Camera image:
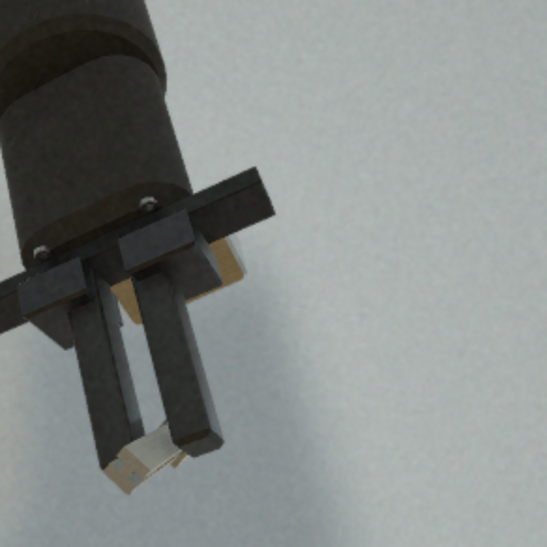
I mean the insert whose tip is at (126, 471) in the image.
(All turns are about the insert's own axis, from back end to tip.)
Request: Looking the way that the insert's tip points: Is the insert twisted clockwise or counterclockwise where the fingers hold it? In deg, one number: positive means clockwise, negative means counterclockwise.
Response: 28

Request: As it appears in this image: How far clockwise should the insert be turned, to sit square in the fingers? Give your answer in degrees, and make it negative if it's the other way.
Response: 28

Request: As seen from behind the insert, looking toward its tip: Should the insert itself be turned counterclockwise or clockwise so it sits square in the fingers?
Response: Counterclockwise

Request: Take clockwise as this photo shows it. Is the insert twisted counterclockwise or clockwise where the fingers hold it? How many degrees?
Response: 28° counterclockwise
